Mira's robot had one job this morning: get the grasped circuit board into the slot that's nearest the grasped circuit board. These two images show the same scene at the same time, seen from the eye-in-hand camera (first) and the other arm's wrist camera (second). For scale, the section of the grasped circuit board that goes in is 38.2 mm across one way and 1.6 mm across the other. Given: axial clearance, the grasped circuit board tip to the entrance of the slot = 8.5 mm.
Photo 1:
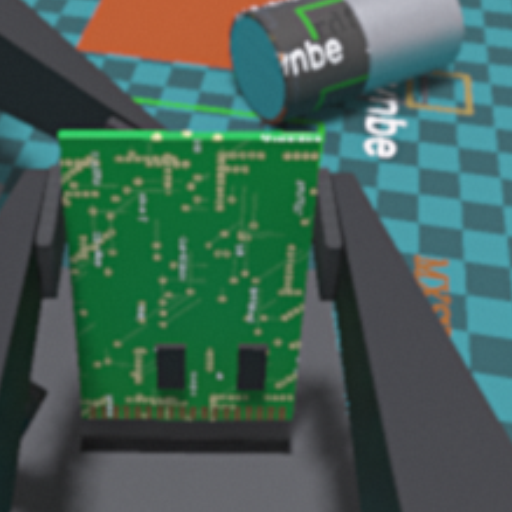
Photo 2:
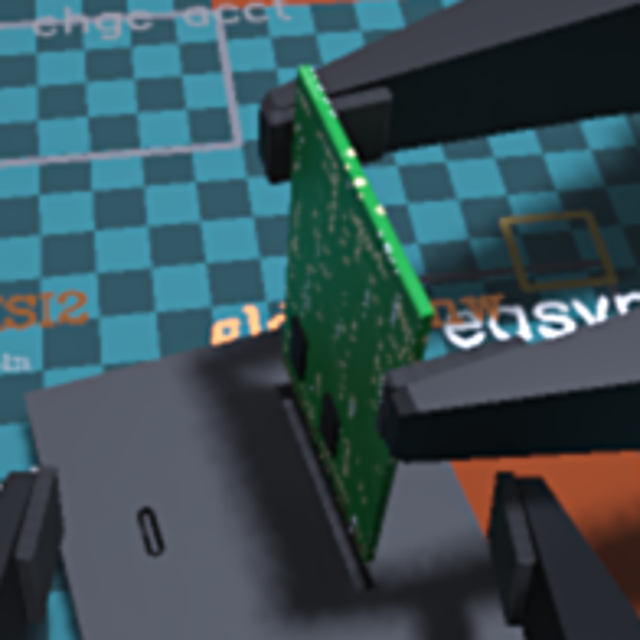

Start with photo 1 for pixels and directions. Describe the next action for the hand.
It's lined up and straight, so slide it straight in.
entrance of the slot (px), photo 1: (185, 444)
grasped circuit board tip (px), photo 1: (187, 416)
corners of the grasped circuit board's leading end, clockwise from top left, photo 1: (83, 411), (291, 413), (291, 420), (82, 419)
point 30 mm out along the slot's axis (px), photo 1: (186, 339)
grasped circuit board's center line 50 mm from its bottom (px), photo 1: (189, 215)
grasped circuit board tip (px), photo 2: (325, 455)
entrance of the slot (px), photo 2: (323, 480)
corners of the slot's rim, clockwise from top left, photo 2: (277, 385), (292, 381), (375, 586), (358, 592)
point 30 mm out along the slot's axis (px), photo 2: (336, 386)
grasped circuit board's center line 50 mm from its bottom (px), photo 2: (349, 266)
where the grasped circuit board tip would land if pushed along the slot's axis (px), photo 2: (321, 479)
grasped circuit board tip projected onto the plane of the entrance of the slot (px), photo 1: (186, 443)
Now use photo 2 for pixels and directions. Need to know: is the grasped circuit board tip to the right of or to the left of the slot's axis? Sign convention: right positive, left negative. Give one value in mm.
-0.3
